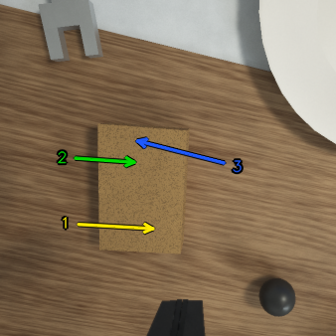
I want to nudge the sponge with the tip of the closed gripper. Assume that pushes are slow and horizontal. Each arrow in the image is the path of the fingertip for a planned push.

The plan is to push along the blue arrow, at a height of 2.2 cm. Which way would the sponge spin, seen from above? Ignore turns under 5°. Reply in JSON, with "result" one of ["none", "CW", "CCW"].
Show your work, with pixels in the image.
The push goes from (223, 162) to (137, 141).
In the image, it goes mostly left.
The center of mass is at (145, 188).
The push's line passes above the center of mass.
Pushing left, above the center of mass, turns it counterclockwise.
Answer: {"result": "CCW"}
